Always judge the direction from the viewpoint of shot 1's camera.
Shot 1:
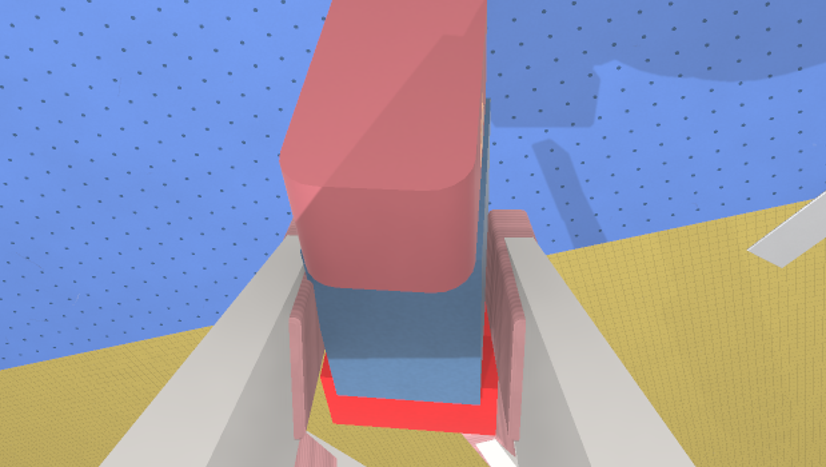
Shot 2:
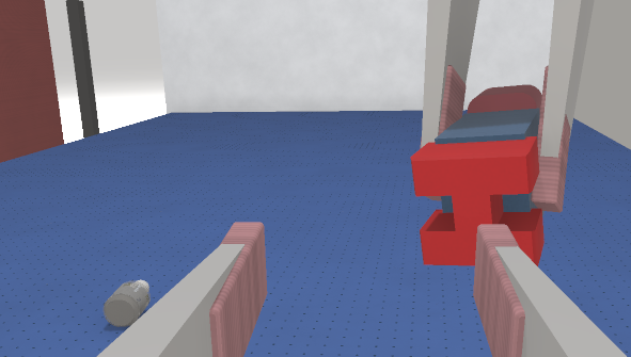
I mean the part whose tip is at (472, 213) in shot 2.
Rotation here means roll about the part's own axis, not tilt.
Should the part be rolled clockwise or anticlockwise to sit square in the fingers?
Anticlockwise

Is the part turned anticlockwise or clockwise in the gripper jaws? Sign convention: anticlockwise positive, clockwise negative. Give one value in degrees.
-5.6

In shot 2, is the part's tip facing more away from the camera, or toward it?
Toward
